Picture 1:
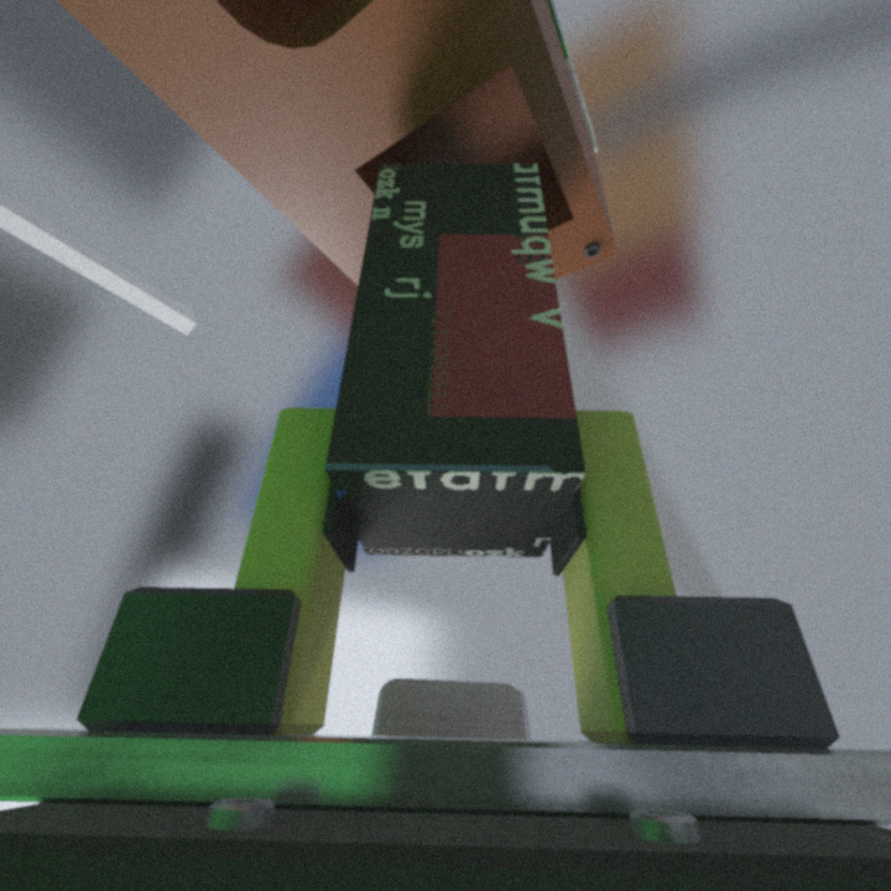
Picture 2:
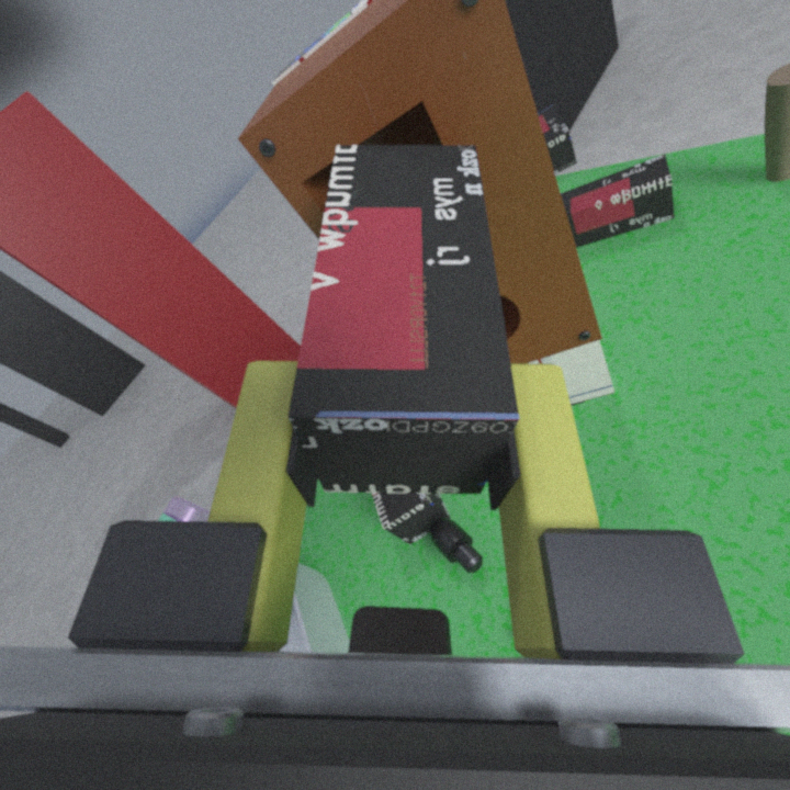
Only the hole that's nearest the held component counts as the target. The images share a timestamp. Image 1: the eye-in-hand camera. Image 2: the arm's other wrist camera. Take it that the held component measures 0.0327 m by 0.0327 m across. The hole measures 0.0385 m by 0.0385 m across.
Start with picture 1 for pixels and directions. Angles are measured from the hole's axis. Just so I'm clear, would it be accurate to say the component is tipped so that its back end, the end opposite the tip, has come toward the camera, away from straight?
Yes
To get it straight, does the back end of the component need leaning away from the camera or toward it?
Away from the camera
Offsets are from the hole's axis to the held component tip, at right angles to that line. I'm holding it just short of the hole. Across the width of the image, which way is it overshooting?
To the left.
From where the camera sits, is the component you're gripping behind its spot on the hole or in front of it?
Behind
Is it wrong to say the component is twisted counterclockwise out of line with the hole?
Yes
